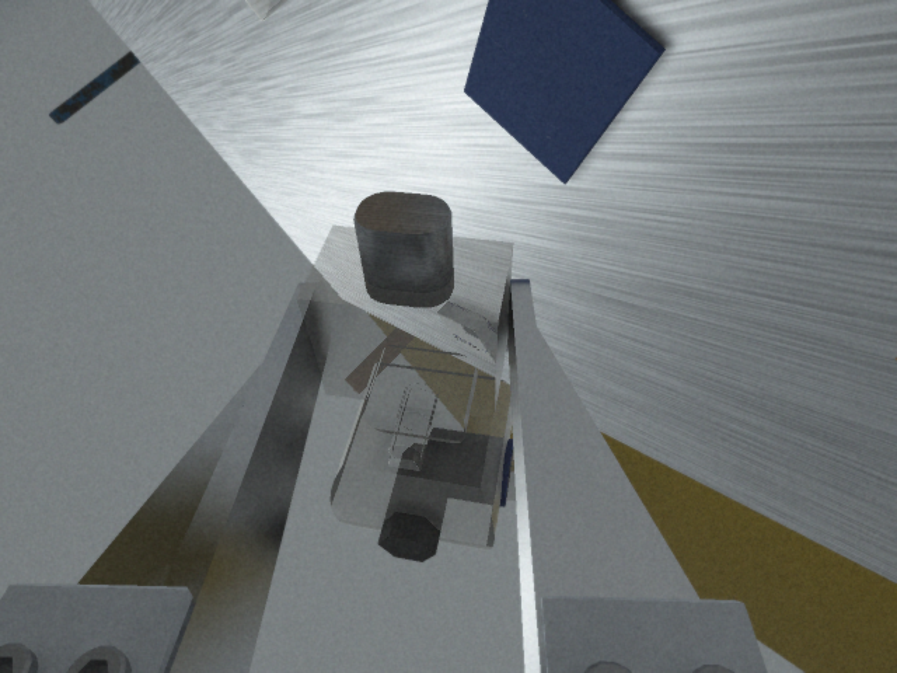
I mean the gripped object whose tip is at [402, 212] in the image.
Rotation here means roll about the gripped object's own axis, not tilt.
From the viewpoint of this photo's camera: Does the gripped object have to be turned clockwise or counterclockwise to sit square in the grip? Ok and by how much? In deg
Counterclockwise, 9°

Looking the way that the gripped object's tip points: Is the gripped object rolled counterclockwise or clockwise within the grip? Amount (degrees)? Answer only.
Counterclockwise, 9°

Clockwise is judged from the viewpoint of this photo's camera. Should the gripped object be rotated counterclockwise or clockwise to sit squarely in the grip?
Counterclockwise
